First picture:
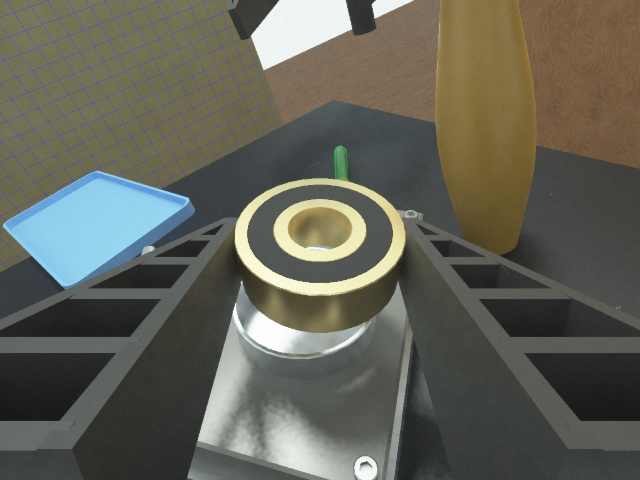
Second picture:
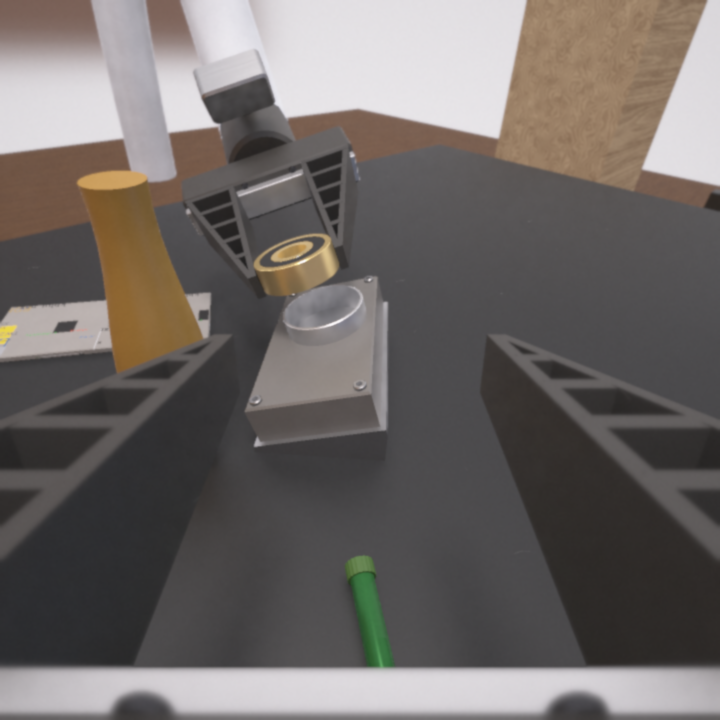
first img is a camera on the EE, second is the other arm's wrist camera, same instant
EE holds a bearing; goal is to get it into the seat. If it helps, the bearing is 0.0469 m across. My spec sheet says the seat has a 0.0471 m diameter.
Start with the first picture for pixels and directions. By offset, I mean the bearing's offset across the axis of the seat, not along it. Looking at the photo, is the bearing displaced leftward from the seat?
No
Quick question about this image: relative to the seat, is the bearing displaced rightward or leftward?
It's displaced rightward.
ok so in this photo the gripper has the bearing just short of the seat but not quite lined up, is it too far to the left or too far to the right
too far to the right
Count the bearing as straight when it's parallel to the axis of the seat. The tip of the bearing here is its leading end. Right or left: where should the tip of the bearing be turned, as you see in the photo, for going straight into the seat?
right
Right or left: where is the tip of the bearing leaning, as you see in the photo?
left
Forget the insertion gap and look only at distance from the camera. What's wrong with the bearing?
Too close to the camera.
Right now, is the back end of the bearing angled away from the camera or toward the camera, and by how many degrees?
Toward the camera, 3 degrees
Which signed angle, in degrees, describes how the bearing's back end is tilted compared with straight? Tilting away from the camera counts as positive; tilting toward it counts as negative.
-3°
